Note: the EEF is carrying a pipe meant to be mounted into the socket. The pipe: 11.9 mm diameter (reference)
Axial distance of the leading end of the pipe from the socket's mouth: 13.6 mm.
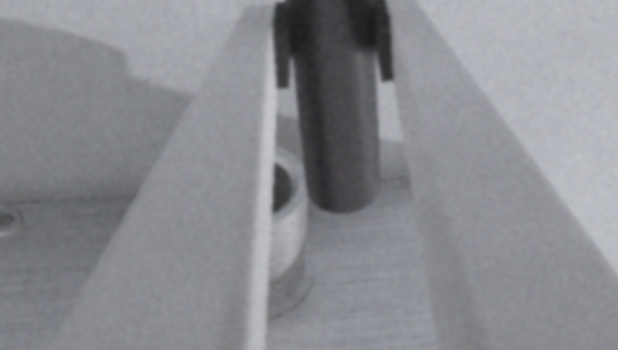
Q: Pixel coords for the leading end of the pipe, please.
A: (343, 184)

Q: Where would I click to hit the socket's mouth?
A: (255, 183)

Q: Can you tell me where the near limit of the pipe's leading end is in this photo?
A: (343, 214)

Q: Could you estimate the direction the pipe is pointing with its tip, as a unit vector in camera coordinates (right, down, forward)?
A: [-0.04, 0.74, 0.67]

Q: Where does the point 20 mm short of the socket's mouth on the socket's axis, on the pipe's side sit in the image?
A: (254, 106)

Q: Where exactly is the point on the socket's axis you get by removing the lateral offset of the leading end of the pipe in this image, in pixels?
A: (254, 132)

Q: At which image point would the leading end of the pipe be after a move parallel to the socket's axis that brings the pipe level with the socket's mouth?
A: (340, 234)

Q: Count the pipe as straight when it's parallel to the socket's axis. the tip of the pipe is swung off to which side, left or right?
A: right

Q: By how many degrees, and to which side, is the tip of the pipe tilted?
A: 5° to the right

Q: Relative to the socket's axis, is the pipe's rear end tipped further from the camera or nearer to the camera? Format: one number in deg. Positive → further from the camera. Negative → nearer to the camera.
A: 2

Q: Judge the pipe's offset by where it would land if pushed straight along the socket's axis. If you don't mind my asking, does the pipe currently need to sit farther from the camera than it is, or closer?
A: farther

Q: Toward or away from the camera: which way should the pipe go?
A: Away from the camera
